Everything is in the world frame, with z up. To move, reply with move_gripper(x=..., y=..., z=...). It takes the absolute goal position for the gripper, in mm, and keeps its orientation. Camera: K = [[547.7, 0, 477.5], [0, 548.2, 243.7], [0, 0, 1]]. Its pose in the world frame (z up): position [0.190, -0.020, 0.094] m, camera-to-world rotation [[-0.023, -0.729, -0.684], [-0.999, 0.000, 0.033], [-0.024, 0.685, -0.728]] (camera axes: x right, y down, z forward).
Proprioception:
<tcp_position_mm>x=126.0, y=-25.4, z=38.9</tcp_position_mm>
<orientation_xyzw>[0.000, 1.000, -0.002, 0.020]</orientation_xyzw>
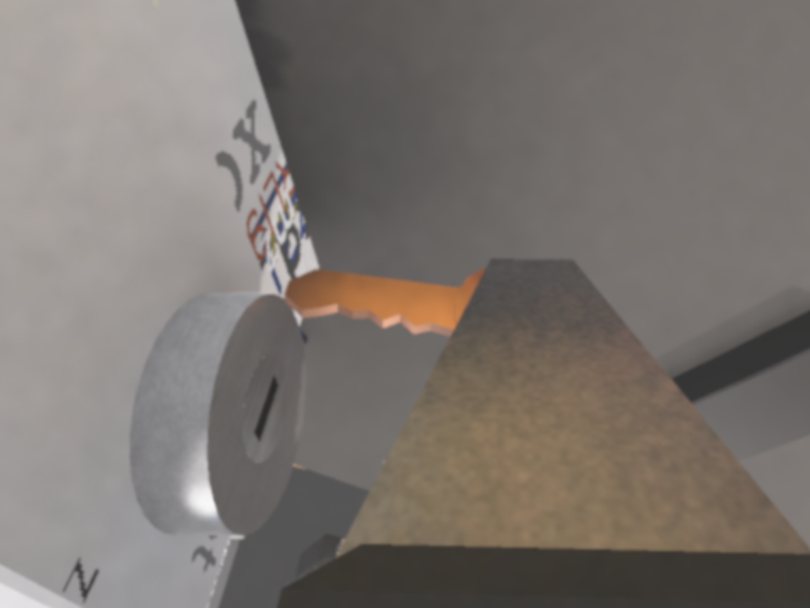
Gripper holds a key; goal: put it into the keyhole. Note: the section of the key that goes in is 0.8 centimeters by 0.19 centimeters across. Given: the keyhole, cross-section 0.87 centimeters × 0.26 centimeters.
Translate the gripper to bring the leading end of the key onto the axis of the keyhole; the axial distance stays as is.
move_gripper(x=117.0, y=-25.4, z=51.7)
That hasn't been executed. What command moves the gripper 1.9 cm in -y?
move_gripper(x=126.0, y=-44.4, z=38.9)
